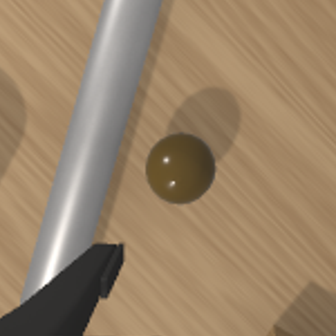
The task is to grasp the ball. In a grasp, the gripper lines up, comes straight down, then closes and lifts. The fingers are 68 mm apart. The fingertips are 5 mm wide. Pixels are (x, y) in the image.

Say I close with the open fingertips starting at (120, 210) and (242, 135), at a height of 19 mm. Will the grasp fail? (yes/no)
no
